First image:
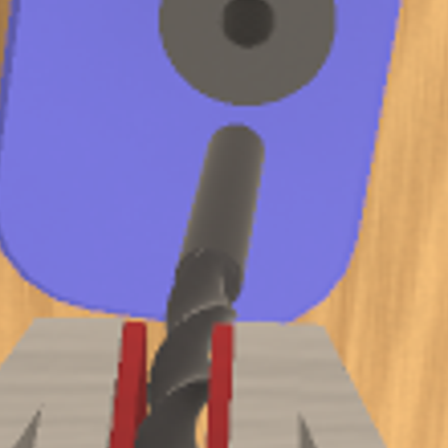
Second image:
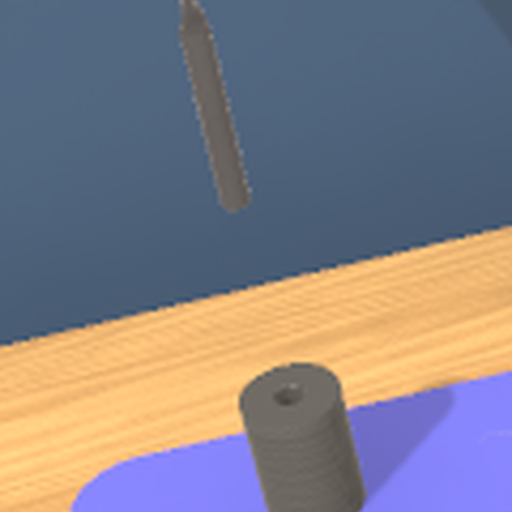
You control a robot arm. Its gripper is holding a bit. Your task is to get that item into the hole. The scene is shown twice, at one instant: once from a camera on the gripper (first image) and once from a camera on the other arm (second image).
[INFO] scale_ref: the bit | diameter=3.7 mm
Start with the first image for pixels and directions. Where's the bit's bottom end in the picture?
(236, 150)
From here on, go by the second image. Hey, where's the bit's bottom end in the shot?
(236, 204)
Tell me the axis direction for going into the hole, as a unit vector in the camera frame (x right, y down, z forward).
[0.10, 0.77, 0.63]
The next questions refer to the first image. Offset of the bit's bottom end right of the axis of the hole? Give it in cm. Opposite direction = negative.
0.0
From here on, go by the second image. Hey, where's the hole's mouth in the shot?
(289, 394)
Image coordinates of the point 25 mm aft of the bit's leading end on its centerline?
(193, 23)
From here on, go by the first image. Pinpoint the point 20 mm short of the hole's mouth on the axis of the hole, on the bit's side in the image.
(242, 95)
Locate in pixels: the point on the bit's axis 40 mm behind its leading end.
(182, 403)
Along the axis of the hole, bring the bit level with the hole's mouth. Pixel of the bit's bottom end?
(245, 27)
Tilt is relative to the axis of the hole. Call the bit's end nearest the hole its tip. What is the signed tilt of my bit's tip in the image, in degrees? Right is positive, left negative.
2.3°
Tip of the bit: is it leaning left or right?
Right.
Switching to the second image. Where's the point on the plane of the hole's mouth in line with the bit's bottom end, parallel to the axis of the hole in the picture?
(285, 395)
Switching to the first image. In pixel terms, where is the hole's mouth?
(247, 21)
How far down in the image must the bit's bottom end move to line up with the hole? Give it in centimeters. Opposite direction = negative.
-0.1
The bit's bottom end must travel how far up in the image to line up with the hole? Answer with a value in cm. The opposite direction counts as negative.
0.1
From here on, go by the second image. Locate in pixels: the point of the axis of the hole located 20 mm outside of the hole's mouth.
(258, 272)
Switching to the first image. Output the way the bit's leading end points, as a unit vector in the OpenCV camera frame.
[0.05, -0.26, 0.96]
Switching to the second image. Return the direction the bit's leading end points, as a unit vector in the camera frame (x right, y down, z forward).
[0.10, 0.80, 0.59]
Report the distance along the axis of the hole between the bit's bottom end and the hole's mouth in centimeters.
3.0 cm
